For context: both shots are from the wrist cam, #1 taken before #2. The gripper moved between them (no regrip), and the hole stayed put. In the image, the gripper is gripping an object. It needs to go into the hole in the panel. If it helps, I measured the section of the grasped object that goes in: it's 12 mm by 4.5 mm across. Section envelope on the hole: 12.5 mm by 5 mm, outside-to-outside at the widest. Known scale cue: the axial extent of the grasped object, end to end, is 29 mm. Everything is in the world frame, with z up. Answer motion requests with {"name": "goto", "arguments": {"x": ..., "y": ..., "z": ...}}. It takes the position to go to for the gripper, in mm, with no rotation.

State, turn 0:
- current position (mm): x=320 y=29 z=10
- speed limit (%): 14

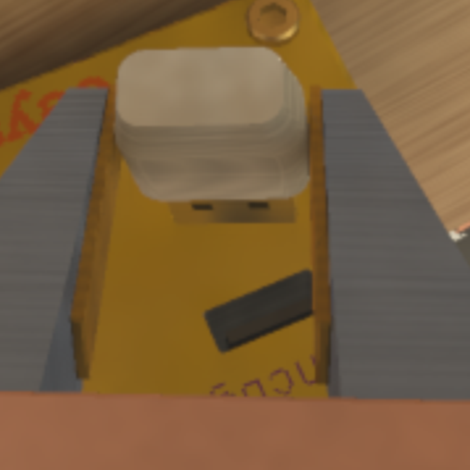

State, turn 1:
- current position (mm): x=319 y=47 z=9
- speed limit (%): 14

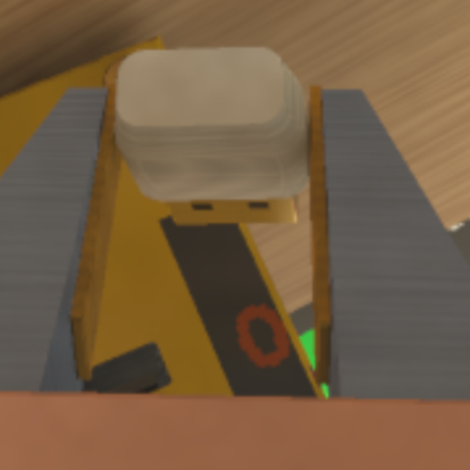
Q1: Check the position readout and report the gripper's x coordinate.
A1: 319
